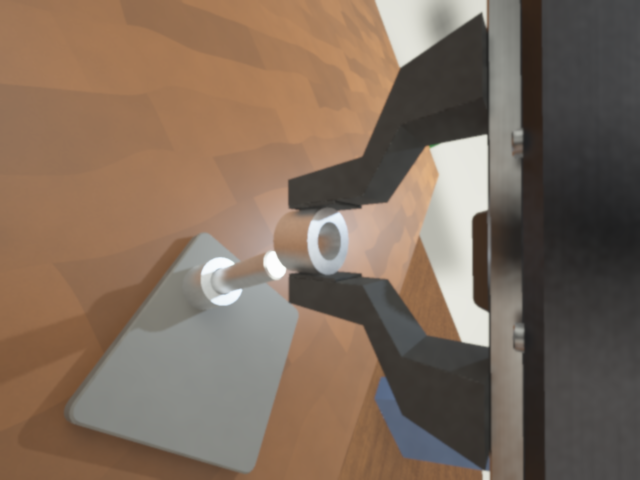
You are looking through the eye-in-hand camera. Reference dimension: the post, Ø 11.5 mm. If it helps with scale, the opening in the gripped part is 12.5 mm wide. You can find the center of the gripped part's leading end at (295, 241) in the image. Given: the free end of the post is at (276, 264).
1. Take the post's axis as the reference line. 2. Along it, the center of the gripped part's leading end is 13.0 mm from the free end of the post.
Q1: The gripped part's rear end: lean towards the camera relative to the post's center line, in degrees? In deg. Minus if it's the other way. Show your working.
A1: Leading end at (295, 241)
10 mm back along its center line: (317, 241)
If it were straight, that would be at (318, 233)
The difference has a component of 2.3 px towards the camera
At about 1.61 px/mm, that's 2.3 / 1.61 = 1.4 mm
Its rear end leans asin(1.4 / 10) = 8° that way, so its leading end points away from the camera
Final answer: 8

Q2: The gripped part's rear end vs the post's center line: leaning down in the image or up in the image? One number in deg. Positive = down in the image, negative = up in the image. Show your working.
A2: Leading end at (295, 241)
10 mm back along its center line: (317, 241)
If it were straight, that would be at (318, 233)
The difference has a component of 7.4 px down in the image
At about 3.0 px/mm, that's 7.4 / 3.0 = 2.5 mm
Its rear end leans asin(2.5 / 10) = 14° that way, so its leading end points up in the image
Final answer: 14

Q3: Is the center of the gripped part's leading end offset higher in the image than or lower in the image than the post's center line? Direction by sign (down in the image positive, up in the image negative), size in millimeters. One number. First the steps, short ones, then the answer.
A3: Leading end at (295, 241), post at (276, 264)
Gap along the axis ≈ 13.0 mm
Pushed straight on, it lands at (270, 250)
Its miss has a component of 15.2 px up in the image
Scale that way ≈ 2.61 px/mm
Offset = 15.2 / 2.61 = 5.8 mm
Final answer: -5.8
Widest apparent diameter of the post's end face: 26 px
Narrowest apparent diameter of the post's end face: 18 px
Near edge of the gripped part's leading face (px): (273, 246)
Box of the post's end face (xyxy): [266, 251, 285, 277]
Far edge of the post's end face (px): (284, 261)
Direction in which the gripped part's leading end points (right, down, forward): [-0.77, 0.01, 0.63]
